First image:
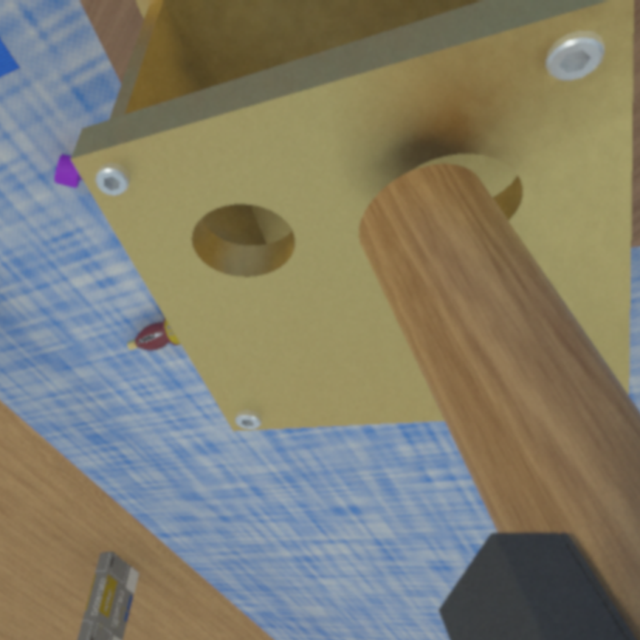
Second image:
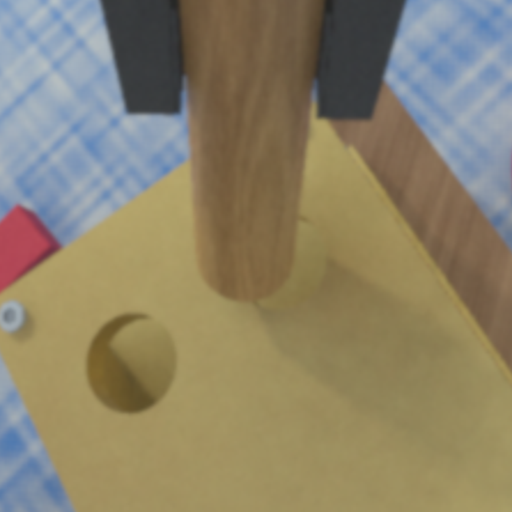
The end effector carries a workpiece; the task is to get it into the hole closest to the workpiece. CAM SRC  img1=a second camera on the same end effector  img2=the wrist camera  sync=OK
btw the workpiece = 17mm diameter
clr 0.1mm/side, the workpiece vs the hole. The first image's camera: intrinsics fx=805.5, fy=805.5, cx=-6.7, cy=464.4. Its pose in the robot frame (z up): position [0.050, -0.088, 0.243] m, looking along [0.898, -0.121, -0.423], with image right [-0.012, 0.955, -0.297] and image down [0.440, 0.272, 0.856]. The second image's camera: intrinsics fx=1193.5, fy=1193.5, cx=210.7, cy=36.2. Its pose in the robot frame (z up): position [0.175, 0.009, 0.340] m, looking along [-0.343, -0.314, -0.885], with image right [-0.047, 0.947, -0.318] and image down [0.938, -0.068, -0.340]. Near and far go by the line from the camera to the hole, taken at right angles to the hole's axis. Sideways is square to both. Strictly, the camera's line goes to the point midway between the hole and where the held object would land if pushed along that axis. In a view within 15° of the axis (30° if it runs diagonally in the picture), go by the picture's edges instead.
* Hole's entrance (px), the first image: [453, 201]
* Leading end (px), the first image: [420, 217]
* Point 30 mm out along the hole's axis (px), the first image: [440, 364]
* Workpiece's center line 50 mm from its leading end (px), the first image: [576, 489]
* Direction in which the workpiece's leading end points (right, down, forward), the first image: [0.00, -0.78, 0.63]
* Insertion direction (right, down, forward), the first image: [0.30, -0.86, 0.42]
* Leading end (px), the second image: [245, 254]
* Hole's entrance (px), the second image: [278, 259]
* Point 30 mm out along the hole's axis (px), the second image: [224, 225]
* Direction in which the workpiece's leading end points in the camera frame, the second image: [0.01, 0.55, 0.84]
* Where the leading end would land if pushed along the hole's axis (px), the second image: [252, 259]
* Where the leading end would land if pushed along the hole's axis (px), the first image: [422, 194]
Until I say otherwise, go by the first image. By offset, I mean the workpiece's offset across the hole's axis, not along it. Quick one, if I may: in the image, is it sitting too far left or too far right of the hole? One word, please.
left
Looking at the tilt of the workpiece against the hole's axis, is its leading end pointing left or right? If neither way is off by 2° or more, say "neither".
Left
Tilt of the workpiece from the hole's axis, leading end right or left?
Left
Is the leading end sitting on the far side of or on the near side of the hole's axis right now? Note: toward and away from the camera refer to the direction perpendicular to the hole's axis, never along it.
Near side
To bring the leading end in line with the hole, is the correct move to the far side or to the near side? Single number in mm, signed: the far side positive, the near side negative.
1.8
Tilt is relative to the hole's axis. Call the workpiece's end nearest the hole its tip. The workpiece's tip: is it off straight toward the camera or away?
Away, by 6°.
